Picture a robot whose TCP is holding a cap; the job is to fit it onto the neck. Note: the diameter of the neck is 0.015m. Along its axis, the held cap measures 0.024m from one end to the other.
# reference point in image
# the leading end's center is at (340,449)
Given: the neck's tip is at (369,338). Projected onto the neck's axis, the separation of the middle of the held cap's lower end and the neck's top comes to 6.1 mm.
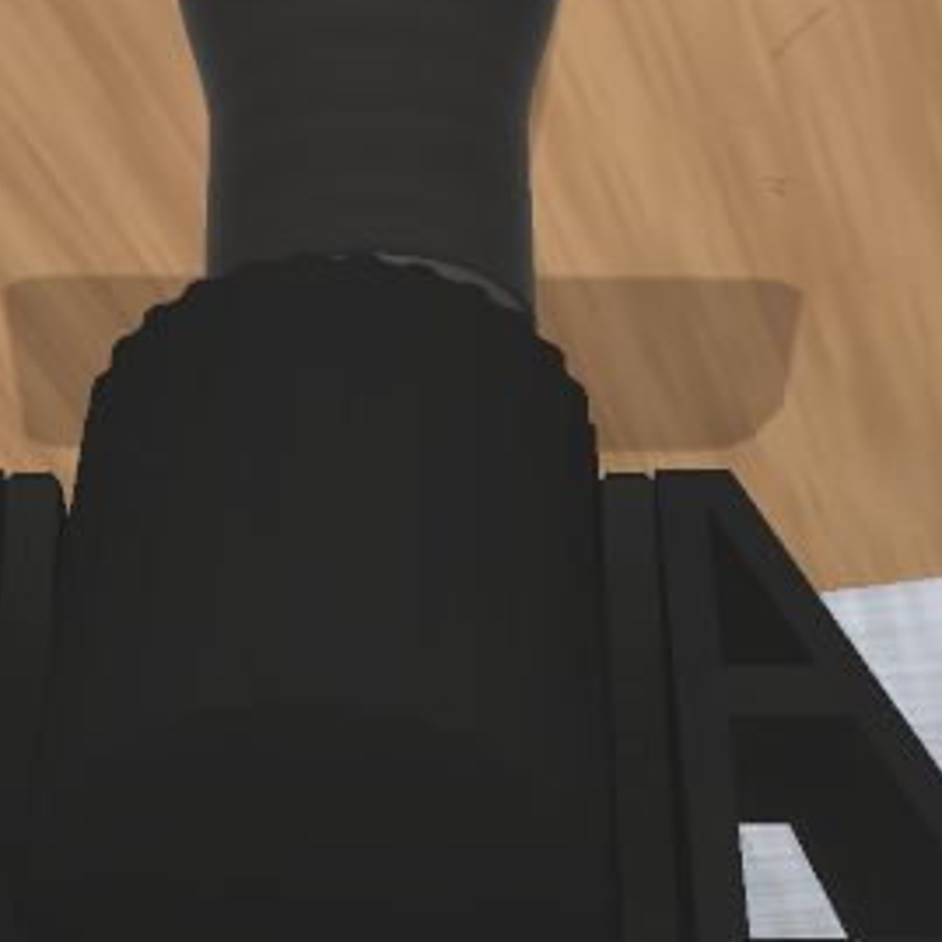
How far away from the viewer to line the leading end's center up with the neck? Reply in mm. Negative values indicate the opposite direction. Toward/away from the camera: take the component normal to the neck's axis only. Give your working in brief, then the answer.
Leading end at (340,449), neck at (369,338)
Gap along the axis ≈ 6.1 mm
Pushed straight on, it lands at (340,325)
Its miss has a component of 13.2 px toward the viewer
Scale that way ≈ 11.36 px/mm
Offset = 13.2 / 11.36 = 1.2 mm
=> 1.2
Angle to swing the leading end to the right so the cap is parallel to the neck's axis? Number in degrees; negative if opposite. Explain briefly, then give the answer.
Leading end at (340,449)
20 mm back along its center line: (316,819)
If it were straight, that would be at (339,908)
The difference has a component of 21.0 px to the left
At about 26.13 px/mm, that's 21.0 / 26.13 = 0.8 mm
Its rear end leans asin(0.8 / 20) = 2° that way, so its leading end points to the right
=> -2
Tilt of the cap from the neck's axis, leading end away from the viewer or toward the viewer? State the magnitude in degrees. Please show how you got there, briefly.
If it were straight, the cap would be seen about 62° from end-on
It's seen about 43° from end-on
Its rear end leans 62 - 43 = 19° toward the viewer, so its leading end points away from the viewer
=> Away, 19°
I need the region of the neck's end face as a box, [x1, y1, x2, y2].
[202, 250, 536, 419]
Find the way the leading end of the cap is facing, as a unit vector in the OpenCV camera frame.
[0.05, -0.57, 0.82]
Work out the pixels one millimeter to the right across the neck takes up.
22.4
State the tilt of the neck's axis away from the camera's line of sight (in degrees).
60°
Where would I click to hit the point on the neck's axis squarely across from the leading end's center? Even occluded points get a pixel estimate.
(370,462)
